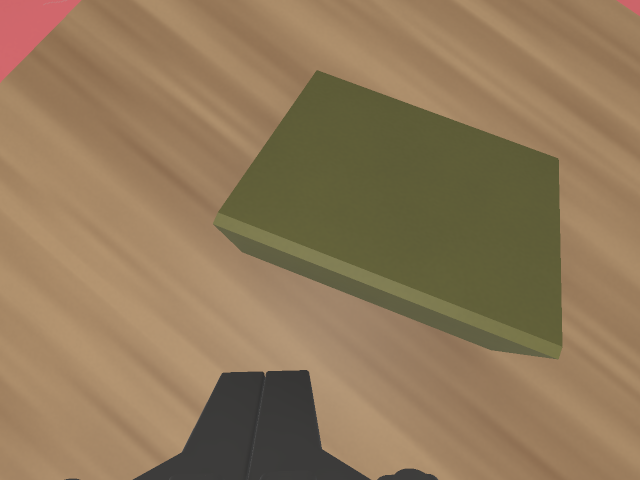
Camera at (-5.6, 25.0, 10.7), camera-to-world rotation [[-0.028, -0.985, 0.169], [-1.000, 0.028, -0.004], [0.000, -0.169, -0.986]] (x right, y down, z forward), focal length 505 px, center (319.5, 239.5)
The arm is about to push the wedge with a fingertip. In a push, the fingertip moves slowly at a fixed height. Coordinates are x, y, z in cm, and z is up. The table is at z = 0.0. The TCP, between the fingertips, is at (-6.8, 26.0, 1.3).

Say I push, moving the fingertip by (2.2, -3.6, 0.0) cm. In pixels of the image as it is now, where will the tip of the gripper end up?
(455, 268)

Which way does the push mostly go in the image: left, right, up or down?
right

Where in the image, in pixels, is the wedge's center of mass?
(397, 222)

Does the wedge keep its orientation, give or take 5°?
No.

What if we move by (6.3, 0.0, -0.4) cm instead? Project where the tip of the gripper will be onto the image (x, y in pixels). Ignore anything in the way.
(265, 82)
